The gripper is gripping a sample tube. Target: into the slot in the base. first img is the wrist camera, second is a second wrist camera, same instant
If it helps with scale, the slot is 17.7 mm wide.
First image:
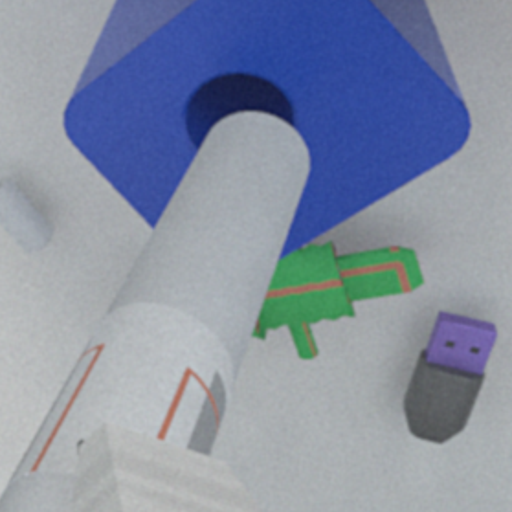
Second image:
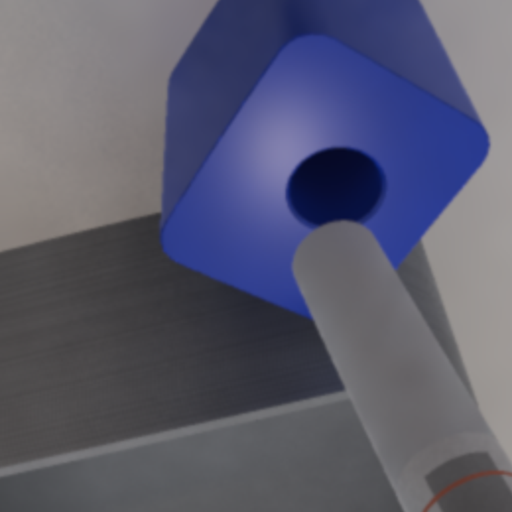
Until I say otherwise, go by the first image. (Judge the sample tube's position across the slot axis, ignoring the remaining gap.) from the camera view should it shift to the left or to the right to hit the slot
to the left
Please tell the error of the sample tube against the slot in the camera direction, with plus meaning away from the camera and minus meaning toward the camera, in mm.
-2 mm
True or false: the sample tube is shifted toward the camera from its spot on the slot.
True
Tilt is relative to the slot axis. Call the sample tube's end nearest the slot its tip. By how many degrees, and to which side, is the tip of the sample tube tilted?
9° to the right
